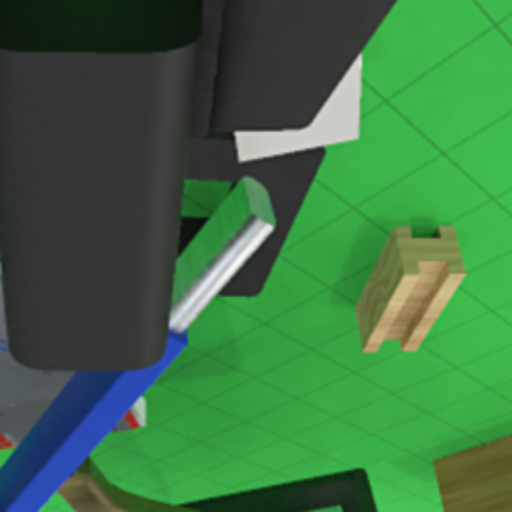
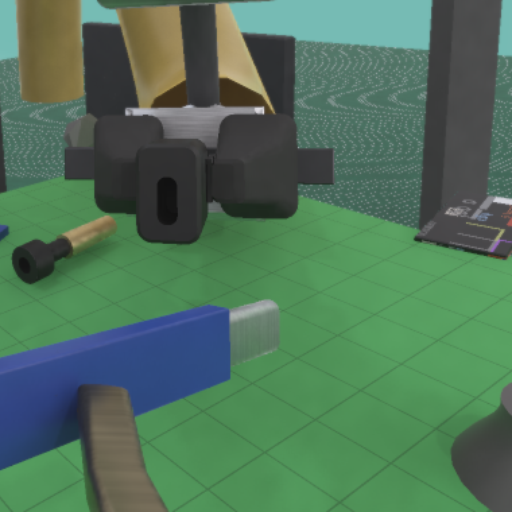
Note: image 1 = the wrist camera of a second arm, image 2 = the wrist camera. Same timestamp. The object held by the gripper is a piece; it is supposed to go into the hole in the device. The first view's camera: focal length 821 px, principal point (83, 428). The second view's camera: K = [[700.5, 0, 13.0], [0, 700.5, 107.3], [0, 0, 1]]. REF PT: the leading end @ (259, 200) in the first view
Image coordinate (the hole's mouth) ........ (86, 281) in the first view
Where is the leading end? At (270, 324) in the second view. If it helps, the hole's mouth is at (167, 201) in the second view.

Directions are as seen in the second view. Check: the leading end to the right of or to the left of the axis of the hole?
right
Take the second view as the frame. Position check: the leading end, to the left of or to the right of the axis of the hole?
right
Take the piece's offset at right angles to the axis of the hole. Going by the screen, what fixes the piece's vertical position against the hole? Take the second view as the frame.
Bring it higher
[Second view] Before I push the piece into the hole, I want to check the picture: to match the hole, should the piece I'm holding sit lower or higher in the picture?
higher
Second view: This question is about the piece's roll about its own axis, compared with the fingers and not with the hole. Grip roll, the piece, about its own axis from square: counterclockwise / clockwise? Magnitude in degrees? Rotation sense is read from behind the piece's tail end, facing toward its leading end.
1 deg counterclockwise
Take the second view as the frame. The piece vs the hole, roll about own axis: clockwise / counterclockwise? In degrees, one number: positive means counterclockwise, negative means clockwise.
1
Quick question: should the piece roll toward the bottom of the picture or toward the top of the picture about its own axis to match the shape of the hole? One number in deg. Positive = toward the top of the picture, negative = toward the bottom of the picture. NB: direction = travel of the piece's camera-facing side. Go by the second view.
-1
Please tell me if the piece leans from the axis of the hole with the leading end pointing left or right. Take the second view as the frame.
right
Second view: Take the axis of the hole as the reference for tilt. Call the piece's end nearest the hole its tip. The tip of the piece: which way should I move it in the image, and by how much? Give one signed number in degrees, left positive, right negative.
30°
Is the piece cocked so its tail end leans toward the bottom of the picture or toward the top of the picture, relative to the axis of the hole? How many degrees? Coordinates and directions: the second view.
2 deg up
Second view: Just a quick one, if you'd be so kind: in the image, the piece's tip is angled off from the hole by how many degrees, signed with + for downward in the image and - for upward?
+2°
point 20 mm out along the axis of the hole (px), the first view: (85, 406)
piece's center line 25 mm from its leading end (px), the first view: (154, 326)
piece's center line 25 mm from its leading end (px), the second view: (206, 345)
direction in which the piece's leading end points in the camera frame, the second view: [0.75, 0.04, 0.66]
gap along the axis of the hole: 8 mm
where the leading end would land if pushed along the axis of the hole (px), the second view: (269, 315)
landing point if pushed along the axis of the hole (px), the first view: (269, 148)
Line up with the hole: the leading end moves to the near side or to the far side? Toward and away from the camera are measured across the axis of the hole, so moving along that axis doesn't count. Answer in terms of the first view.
near side
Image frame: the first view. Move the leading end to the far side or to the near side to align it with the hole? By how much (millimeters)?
28 mm to the near side
